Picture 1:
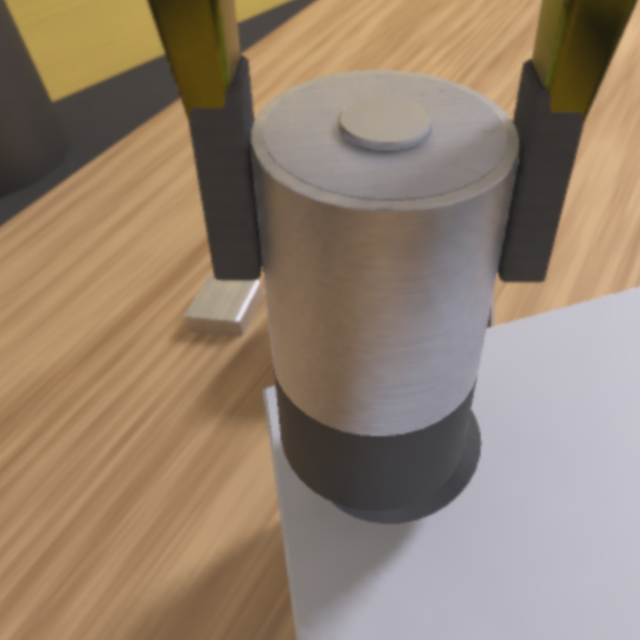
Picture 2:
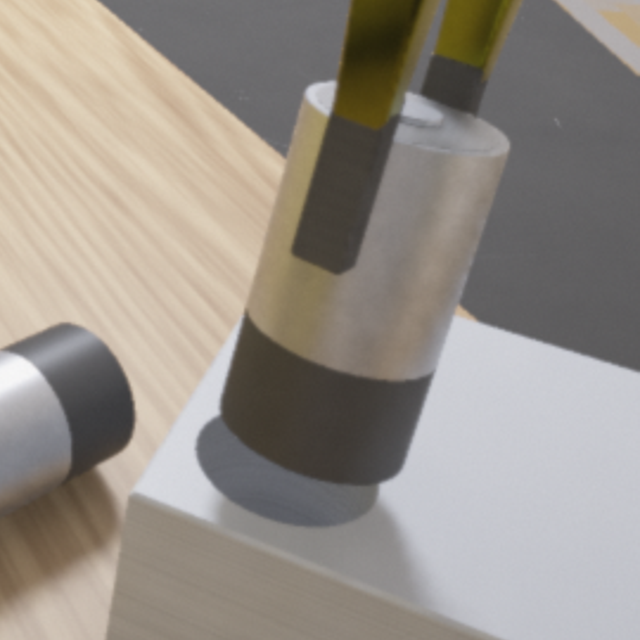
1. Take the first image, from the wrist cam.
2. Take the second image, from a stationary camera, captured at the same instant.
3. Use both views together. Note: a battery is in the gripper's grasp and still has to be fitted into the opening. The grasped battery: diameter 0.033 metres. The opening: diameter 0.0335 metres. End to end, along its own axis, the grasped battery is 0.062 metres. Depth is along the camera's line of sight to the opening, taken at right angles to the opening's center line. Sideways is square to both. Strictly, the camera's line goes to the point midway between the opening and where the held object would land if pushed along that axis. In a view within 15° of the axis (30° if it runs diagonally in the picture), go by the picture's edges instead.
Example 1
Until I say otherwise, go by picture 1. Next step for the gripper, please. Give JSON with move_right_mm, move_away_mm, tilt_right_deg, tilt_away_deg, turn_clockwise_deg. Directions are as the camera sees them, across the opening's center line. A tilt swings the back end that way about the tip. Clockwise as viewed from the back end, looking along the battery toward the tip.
{"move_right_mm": 3.2, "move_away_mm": 3.5, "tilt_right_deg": -9, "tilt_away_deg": 2, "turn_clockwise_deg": 0}
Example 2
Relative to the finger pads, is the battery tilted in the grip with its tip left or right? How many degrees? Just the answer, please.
0°
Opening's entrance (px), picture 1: [393, 440]
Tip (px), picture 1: [372, 425]
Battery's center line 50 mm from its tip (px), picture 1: [382, 199]
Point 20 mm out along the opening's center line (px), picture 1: [380, 374]
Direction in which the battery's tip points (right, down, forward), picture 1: [-0.02, 0.78, 0.63]
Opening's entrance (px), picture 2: [286, 463]
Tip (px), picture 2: [309, 431]
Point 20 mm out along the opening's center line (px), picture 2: [305, 375]
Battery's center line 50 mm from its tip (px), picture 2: [387, 176]
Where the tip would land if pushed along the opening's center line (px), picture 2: [298, 480]
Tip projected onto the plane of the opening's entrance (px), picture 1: [380, 459]
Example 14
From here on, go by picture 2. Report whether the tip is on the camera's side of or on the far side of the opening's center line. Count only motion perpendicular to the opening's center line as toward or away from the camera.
Camera's side
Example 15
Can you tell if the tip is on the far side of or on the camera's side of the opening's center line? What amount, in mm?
Camera's side, 3.8 mm
